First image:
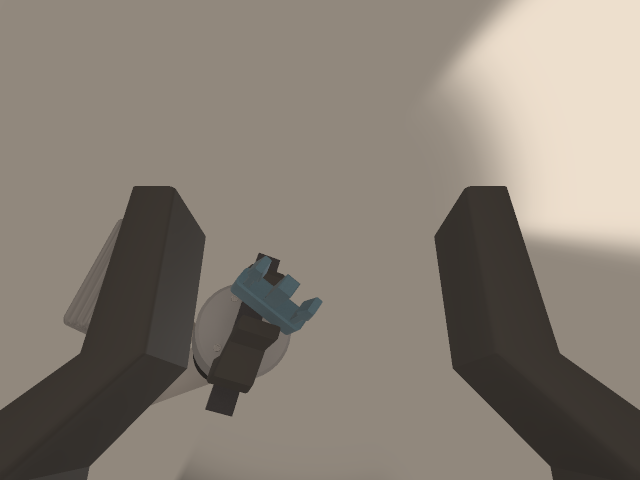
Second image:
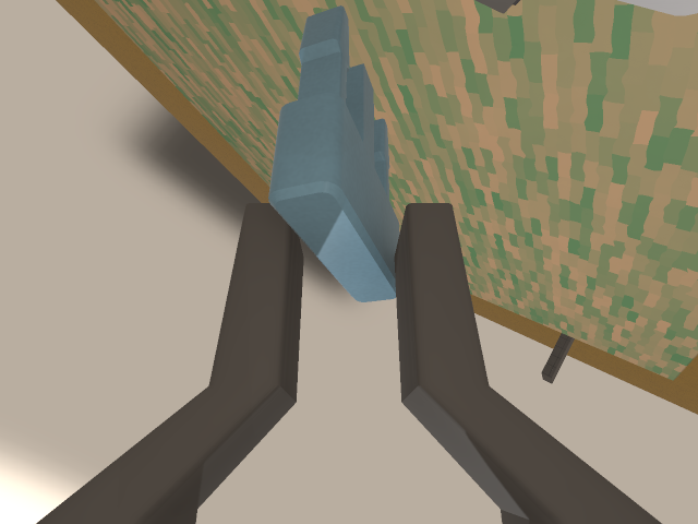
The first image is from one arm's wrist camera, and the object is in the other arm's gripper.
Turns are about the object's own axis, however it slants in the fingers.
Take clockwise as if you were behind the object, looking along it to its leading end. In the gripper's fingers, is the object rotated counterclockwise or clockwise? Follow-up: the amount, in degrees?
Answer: 20° counterclockwise
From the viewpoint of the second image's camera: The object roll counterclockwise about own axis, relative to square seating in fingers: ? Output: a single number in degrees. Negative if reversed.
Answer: +20
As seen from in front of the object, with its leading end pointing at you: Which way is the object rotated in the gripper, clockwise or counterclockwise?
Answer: clockwise
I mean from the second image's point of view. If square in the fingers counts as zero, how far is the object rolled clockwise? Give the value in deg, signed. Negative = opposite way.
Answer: -20
